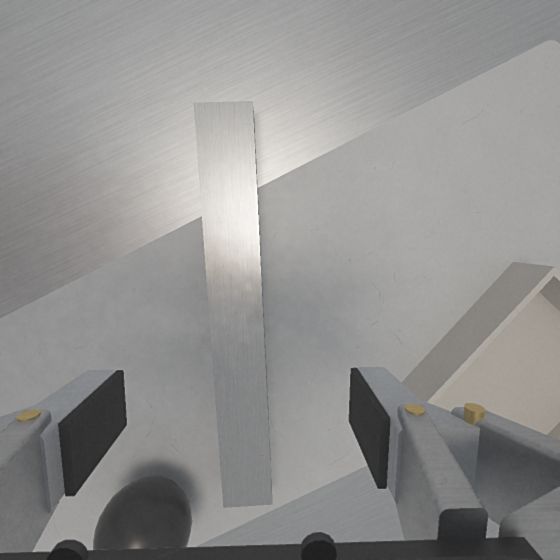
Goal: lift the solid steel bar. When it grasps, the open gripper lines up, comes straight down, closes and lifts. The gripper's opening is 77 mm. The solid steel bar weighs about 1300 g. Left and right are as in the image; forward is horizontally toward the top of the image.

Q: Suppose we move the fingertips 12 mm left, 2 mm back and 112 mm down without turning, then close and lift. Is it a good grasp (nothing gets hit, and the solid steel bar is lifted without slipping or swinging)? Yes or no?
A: Yes

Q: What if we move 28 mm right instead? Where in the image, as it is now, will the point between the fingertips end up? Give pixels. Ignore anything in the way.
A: [319, 393]

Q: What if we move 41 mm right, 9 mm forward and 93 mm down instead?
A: [317, 308]

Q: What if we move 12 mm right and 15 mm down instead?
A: [273, 376]

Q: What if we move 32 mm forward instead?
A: [237, 304]

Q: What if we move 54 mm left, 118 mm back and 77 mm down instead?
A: [166, 512]

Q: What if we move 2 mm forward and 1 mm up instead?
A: [238, 391]

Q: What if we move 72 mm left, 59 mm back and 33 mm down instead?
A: [91, 482]
